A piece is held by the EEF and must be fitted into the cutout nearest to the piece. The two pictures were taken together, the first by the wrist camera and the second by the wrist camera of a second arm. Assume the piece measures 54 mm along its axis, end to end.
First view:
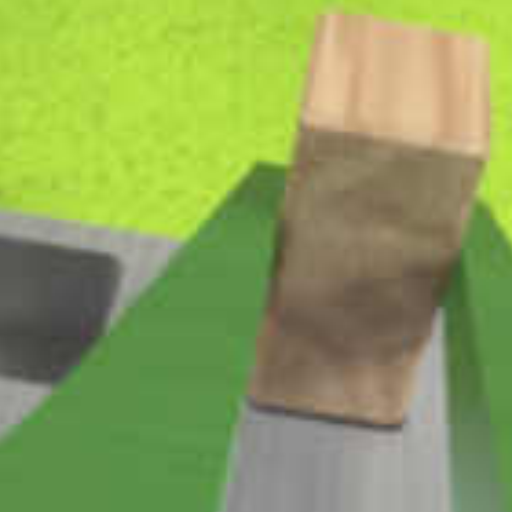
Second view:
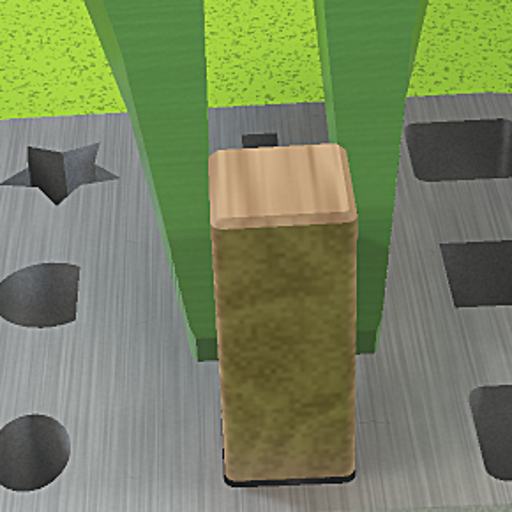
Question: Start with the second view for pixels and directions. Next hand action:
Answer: It's lined up and straight, so slide it straight in.

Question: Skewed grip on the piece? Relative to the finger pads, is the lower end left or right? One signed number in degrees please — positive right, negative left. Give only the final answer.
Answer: 0
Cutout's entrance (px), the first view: (332, 356)
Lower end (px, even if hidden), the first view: (332, 355)
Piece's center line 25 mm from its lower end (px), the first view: (361, 239)
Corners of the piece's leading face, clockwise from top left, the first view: (276, 292), (401, 313), (394, 422), (256, 400)
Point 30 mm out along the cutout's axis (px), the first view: (366, 214)
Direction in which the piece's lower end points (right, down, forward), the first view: [-0.18, 0.77, 0.61]
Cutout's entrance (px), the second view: (286, 440)
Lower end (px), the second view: (286, 440)
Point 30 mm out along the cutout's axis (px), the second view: (283, 304)
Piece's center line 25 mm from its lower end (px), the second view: (283, 327)
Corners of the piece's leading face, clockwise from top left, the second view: (229, 406), (337, 401), (347, 476), (232, 481)
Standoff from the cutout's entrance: 0.2 mm
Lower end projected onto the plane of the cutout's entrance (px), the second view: (286, 441)
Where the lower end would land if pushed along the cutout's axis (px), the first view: (332, 355)
